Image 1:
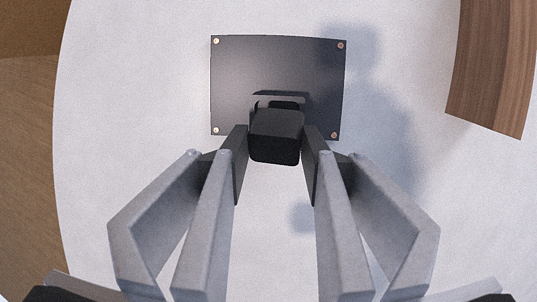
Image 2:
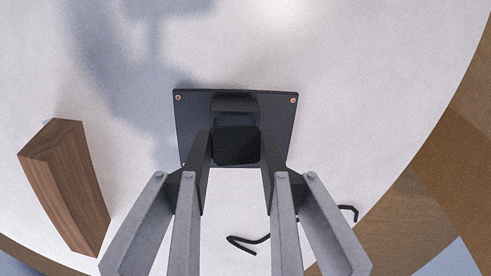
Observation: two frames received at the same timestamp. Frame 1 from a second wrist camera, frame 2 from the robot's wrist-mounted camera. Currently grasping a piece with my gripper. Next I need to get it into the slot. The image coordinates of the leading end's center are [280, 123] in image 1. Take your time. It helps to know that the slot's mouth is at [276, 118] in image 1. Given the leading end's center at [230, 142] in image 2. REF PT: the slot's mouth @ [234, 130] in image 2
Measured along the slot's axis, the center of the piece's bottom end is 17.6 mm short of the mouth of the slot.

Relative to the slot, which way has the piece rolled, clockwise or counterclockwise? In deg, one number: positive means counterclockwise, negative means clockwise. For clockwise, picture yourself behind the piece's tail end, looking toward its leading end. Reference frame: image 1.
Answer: 2
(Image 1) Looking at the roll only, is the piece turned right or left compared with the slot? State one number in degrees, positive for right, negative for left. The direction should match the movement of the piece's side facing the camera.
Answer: -2
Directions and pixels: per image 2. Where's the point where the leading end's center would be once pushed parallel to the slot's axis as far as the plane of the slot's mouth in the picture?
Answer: [230, 130]
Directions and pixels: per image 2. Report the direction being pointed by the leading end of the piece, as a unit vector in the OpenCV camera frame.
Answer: [-0.23, -0.06, 0.97]
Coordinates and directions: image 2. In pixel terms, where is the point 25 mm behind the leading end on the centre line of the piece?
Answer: [236, 145]
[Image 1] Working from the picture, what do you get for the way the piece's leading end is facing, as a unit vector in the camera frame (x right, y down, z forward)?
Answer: [0.22, -0.72, 0.66]
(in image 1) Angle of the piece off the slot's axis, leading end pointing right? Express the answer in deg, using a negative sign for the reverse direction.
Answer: 10
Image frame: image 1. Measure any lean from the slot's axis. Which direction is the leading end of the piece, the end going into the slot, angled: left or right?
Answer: right
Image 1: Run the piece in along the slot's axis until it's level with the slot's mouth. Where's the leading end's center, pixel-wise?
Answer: [280, 118]
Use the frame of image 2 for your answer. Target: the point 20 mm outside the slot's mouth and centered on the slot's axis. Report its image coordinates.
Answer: [234, 144]
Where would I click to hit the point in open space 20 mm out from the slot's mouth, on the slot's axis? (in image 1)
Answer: [276, 124]
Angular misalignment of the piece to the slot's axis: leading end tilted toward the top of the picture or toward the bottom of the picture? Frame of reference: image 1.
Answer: Up
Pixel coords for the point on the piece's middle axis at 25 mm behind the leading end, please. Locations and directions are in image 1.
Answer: [273, 149]
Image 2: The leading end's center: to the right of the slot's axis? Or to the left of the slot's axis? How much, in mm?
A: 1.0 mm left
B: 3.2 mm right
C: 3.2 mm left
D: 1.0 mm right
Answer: C
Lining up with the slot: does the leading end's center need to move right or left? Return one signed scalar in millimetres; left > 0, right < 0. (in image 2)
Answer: -3.2
